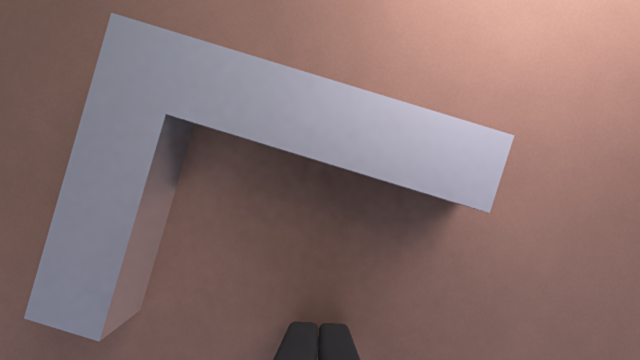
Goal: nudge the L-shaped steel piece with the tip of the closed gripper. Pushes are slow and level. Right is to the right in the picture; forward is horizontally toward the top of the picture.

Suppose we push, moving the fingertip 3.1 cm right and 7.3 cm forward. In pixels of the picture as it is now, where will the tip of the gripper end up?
[413, 114]

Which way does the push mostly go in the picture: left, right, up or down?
up

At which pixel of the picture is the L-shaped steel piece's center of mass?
[234, 152]

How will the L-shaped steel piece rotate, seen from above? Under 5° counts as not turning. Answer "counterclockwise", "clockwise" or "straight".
counterclockwise

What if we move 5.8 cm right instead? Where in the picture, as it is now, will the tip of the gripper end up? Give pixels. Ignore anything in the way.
[495, 340]

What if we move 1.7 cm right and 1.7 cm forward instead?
[370, 289]
